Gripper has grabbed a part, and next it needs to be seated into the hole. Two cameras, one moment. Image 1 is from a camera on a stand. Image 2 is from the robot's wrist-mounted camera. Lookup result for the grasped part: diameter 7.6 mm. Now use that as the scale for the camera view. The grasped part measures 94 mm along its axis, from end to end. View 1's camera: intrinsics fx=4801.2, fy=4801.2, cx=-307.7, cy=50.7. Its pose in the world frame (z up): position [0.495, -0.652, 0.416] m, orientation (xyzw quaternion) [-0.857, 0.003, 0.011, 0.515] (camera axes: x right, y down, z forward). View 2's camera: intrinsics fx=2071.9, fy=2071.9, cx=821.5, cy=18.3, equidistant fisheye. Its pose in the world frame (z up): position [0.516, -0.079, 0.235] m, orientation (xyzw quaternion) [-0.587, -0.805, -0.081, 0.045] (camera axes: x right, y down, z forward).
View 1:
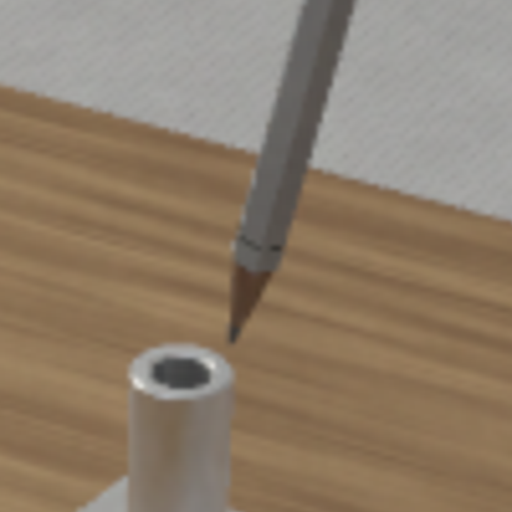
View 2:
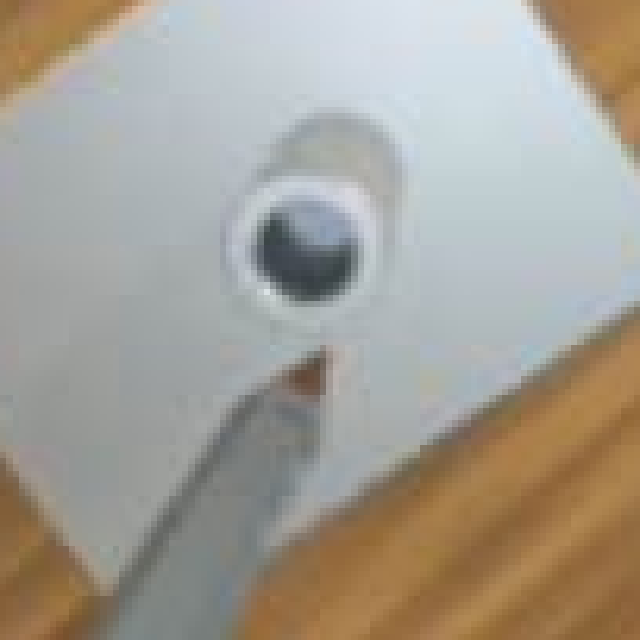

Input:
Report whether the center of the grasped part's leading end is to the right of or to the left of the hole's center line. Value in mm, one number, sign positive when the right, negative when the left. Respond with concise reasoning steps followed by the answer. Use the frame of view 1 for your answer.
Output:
Leading end at [231, 344], hole at [181, 370]
Gap along the axis ≈ 1.8 mm
Pushed straight in, it lands at [230, 355]
Its miss has a component of 48.5 px to the right
Scale that way ≈ 7.21 px/mm
Offset = 48.5 / 7.21 = 6.7 mm
=> 6.7
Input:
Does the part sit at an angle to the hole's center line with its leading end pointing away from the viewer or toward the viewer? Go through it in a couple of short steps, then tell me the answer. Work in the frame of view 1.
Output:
If it were straight, the part would be seen about 59° from end-on
It's seen about 54° from end-on
Its back end leans 59 - 54 = 5° toward the viewer, so its leading end points away from the viewer
=> Away
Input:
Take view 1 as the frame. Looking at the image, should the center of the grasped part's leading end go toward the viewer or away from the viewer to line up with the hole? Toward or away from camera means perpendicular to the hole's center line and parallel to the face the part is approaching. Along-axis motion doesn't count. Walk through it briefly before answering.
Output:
Leading end at [231, 344], hole at [181, 370]
Gap along the axis ≈ 1.8 mm
Pushed straight in, it lands at [230, 355]
Its miss has a component of 17.7 px away from the viewer
Scale that way ≈ 3.78 px/mm
Offset = 17.7 / 3.78 = 4.7 mm
=> Toward
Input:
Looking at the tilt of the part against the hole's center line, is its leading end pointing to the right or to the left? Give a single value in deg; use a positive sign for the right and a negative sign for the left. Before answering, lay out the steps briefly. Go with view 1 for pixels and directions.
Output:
Leading end at [231, 344]
50 mm back along its center line: [313, 54]
If it were straight, that would be at [242, 27]
The difference has a component of 71.6 px to the right
At about 7.5 px/mm, that's 71.6 / 7.5 = 9.5 mm
Its back end leans asin(9.5 / 50) = 11° that way, so its leading end points to the left
=> -11
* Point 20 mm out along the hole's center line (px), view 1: [185, 246]
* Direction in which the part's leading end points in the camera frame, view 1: [-0.16, 0.81, 0.56]
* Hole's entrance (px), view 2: [304, 254]
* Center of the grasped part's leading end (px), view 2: [324, 351]
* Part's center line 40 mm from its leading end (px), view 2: [194, 565]
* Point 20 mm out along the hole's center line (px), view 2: [284, 304]
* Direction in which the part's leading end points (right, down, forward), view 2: [0.00, -0.21, 0.98]
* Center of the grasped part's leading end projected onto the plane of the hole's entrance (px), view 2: [326, 346]
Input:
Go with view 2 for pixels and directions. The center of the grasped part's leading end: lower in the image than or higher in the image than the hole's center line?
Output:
Lower
